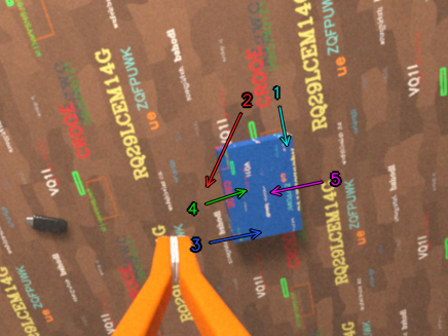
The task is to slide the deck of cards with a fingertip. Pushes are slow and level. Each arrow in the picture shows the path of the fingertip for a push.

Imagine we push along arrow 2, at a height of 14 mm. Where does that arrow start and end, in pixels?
From [240, 113] to [207, 186]

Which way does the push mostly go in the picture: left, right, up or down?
down

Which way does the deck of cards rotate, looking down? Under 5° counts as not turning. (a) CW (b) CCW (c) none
b
